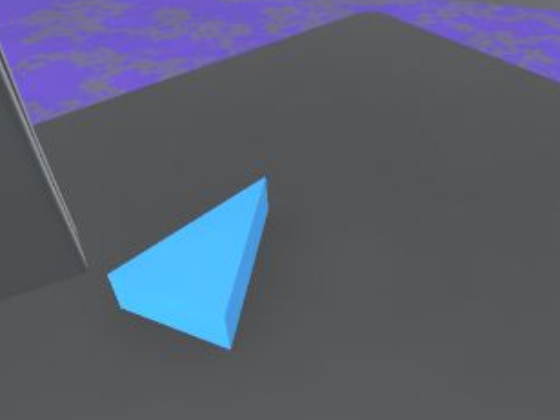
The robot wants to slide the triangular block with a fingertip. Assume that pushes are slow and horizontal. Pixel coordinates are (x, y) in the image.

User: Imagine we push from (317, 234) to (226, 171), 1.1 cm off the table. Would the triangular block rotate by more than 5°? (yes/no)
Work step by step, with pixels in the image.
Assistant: In the image, it goes mostly left.
The center of mass is at (206, 266). Projected to the push's height, it's at (205, 261).
The push's line passes above the center of mass.
Pushing left, above the center of mass, turns it counterclockwise.
Answer: yes
